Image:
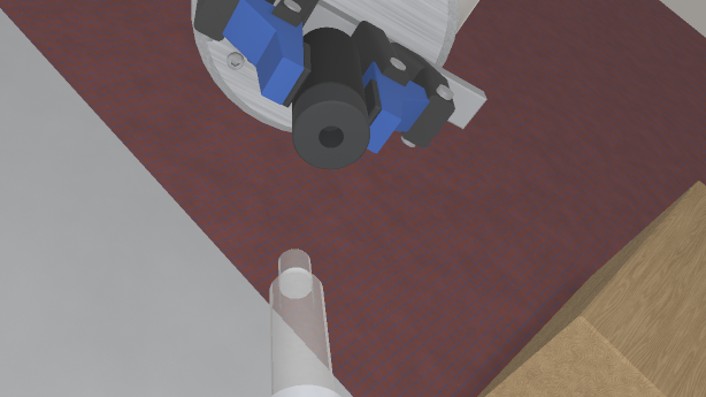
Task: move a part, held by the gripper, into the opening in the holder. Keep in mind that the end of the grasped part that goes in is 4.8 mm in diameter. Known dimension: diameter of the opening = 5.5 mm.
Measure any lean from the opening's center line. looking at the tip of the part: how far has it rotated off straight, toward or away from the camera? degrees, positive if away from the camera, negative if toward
+3.9°
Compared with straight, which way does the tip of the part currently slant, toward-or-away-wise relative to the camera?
Away from the camera
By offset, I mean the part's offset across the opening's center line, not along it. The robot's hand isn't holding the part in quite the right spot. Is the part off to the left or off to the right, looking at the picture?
It's off to the left.
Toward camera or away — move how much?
12 mm away from the camera.
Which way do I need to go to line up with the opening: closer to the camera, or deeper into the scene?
Deeper into the scene.
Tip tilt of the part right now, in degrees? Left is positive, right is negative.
+2.4°
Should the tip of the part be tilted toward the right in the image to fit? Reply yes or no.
yes
